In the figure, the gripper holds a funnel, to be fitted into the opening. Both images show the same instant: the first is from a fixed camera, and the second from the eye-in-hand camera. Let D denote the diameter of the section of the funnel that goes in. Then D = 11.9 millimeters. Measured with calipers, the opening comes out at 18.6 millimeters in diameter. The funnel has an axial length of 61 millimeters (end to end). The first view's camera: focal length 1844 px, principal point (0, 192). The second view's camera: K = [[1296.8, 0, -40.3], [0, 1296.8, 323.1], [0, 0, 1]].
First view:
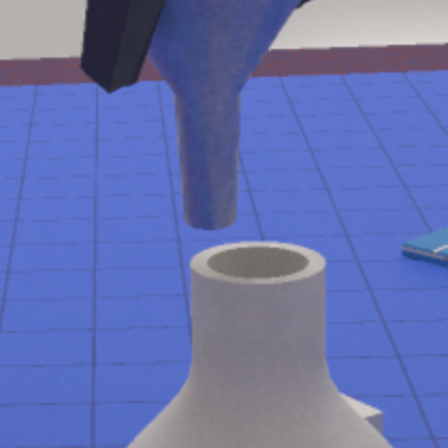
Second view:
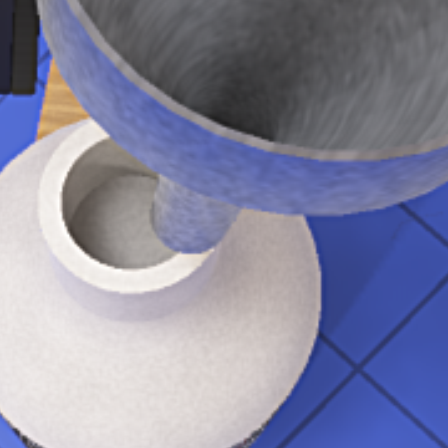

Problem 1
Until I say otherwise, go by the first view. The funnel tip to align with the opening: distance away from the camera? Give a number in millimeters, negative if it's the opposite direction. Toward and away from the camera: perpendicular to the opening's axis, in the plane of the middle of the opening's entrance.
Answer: 1.8

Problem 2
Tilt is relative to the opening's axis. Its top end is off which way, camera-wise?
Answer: Toward the camera.
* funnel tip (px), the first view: (210, 218)
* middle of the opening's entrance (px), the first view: (257, 262)
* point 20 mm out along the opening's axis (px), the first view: (256, 156)
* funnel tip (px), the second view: (189, 217)
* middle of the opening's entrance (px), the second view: (132, 200)
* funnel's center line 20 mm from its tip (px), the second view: (220, 144)
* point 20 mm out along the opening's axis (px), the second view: (130, 149)
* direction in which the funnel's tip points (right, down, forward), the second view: [0.00, 0.31, 0.95]
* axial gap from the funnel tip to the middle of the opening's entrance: 9.0 mm
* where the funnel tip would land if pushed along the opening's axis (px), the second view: (186, 237)
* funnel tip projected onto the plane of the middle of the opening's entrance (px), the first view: (211, 265)

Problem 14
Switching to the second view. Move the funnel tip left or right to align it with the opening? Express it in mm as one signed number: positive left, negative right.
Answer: 7.2

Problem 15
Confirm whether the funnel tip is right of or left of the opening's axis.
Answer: right
